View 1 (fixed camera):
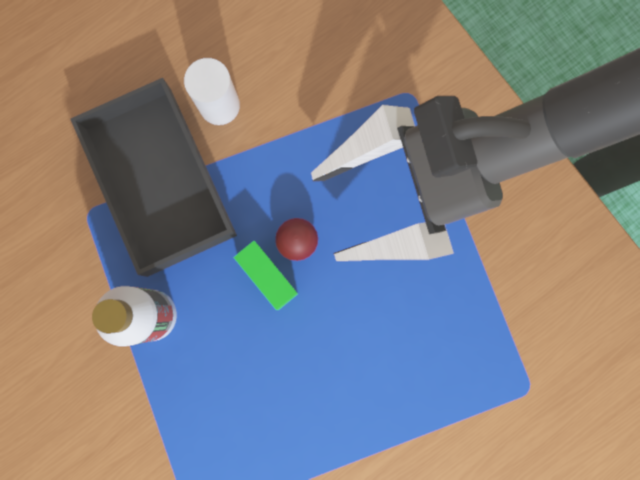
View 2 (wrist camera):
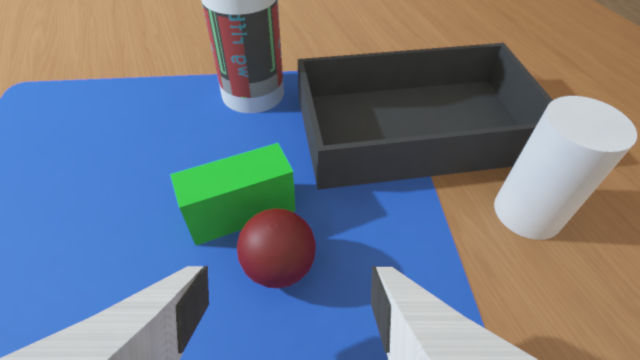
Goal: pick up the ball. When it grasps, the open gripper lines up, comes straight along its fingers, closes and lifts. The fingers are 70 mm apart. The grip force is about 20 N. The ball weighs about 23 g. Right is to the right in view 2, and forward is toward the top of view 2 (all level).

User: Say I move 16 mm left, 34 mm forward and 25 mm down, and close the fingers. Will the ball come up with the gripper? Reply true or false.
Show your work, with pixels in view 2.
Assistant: Open fingertips: (199, 247) and (330, 247)
Their height above the table: 23 mm
Way in: clear.
The fingers overlap it by 19 mm from their tips.
Width at the pads: 40 mm
Once gripped, the pads press on it about 10° from head-on.
Weight: about 23 g
Center of mass: (276, 247)
The pads can hold that.
Answer: true

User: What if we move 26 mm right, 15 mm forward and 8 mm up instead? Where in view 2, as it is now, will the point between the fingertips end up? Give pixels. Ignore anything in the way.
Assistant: (349, 245)

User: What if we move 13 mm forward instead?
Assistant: (291, 259)
